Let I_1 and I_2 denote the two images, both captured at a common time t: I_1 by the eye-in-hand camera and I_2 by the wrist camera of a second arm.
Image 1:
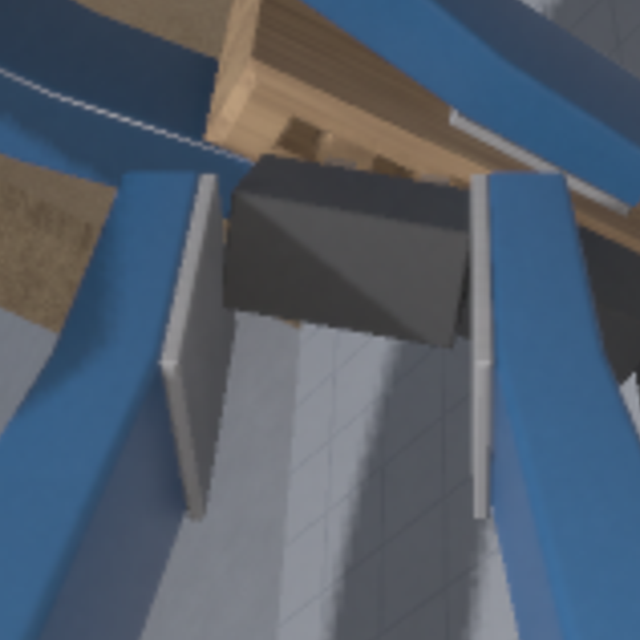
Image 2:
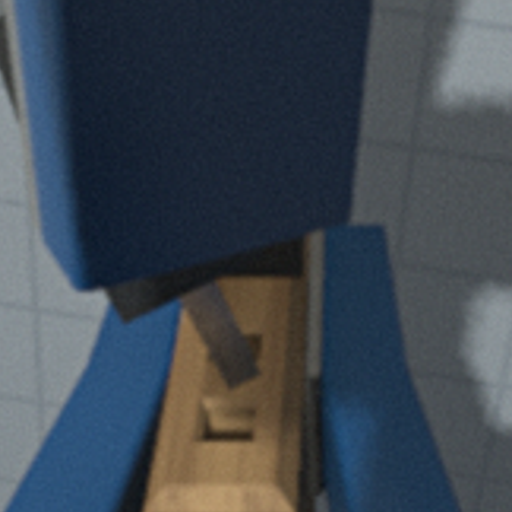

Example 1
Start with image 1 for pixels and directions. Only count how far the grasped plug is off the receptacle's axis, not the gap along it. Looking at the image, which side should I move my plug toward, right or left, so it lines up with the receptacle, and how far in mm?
Left, 5 mm

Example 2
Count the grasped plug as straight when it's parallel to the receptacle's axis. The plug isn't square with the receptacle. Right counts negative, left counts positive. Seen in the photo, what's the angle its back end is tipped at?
7.5°

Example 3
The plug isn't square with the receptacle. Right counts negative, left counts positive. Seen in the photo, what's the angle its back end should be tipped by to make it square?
-7.5°

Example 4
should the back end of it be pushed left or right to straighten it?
right

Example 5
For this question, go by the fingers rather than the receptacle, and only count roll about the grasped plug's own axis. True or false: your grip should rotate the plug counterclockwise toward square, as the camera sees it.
True

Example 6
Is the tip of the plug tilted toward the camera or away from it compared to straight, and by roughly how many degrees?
Away from the camera, 18.7°

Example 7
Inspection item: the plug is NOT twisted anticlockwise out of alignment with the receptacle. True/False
False

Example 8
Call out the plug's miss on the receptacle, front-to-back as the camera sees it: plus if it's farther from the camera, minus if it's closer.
+1 mm
